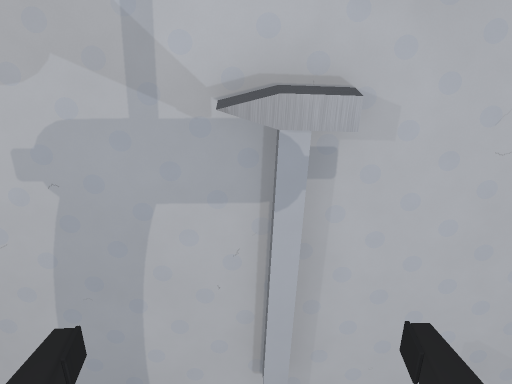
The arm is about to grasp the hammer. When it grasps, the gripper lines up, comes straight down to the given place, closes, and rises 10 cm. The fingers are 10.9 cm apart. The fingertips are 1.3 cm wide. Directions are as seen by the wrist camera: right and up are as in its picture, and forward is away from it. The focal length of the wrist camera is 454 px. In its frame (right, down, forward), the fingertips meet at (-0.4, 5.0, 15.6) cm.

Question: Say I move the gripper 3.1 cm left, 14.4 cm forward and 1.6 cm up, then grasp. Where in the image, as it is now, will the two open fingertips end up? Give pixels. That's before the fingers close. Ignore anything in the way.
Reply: (119, 244) and (284, 242)

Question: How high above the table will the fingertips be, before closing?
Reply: 0.6 cm

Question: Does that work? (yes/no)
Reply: no

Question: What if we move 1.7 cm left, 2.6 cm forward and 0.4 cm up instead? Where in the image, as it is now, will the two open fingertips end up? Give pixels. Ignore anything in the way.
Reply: (66, 308) and (339, 305)

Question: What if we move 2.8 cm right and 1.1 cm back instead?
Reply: (160, 351) and (500, 346)

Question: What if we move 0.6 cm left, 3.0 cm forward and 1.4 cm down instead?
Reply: (98, 350) and (365, 346)

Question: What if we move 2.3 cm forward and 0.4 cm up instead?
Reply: (106, 311) and (383, 307)

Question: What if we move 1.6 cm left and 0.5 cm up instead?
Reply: (38, 325) and (356, 320)

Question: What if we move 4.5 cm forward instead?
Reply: (122, 306) and (369, 303)

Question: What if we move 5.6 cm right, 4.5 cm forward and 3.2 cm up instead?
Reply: (251, 233) and (496, 231)

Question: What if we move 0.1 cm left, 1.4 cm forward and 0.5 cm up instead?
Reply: (97, 314) and (387, 310)
